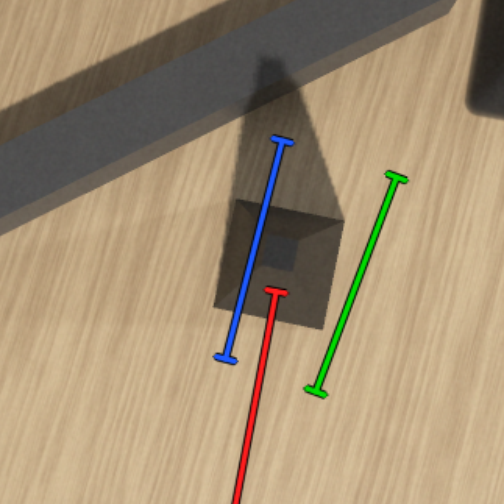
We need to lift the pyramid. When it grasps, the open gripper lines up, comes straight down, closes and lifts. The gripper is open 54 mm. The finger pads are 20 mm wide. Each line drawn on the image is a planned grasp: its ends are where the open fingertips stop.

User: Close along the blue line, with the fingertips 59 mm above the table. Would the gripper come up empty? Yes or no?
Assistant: No
